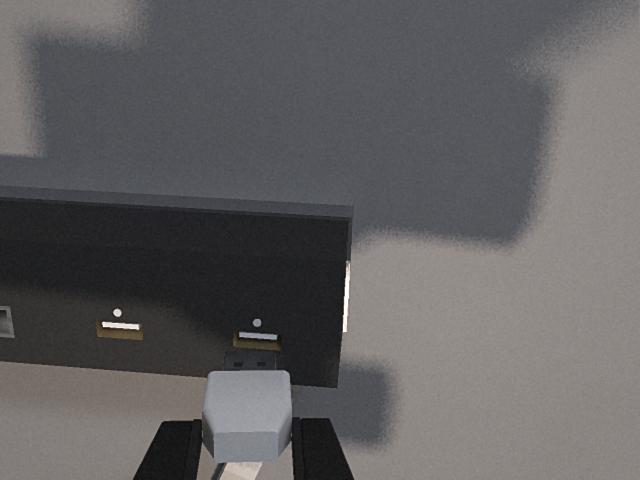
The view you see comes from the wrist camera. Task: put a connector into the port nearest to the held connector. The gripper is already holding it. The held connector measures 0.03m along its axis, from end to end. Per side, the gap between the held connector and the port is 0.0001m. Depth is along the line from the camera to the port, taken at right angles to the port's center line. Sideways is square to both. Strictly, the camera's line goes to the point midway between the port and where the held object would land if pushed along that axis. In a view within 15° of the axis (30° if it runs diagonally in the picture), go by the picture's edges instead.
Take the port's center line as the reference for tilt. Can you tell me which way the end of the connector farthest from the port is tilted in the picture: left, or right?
Right

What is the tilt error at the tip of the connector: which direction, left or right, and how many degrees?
Left, 10°

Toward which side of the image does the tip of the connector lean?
Left
